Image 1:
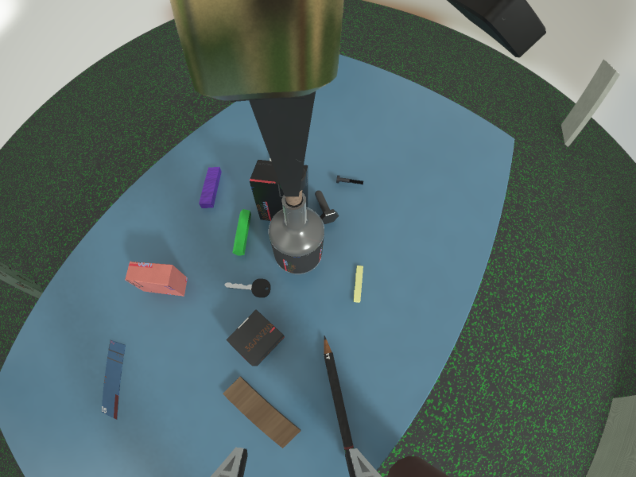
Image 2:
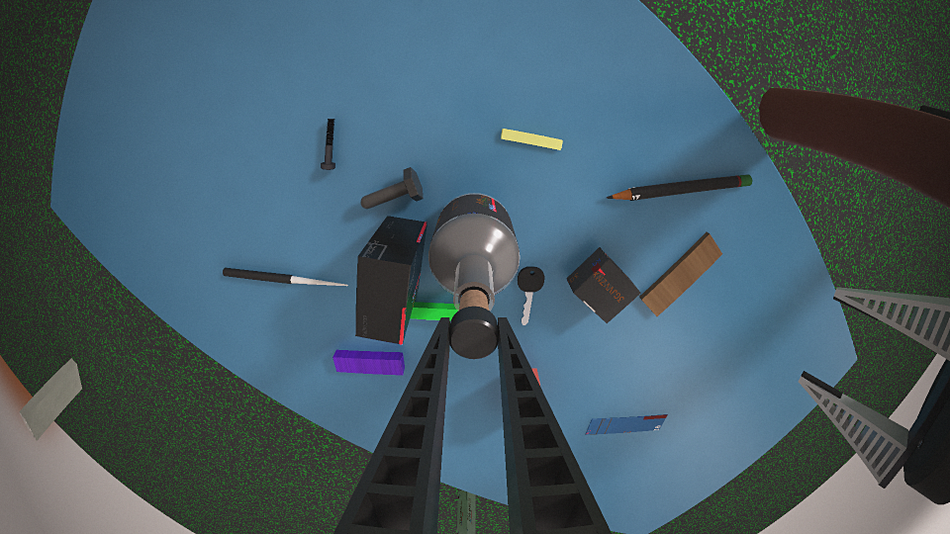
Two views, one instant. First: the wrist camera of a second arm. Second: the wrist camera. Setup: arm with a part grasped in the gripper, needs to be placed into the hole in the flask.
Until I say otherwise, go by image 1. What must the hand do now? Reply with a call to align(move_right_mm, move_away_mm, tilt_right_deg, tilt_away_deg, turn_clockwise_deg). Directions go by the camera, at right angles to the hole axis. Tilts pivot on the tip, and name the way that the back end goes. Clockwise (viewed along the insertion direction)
align(0.0, 0.0, 0, 0, 0)
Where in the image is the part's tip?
(293, 198)
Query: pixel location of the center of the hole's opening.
(293, 199)
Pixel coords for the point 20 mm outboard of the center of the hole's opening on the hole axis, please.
(292, 185)
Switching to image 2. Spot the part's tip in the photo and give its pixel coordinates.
(473, 301)
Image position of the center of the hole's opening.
(473, 300)
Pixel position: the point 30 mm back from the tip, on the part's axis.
(473, 336)
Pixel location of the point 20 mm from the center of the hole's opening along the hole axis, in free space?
(473, 322)
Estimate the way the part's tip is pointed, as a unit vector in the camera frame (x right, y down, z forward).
[0.00, -0.42, 0.91]
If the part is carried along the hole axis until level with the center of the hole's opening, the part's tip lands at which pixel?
(473, 300)
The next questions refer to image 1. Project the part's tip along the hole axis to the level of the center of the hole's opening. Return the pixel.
(294, 199)
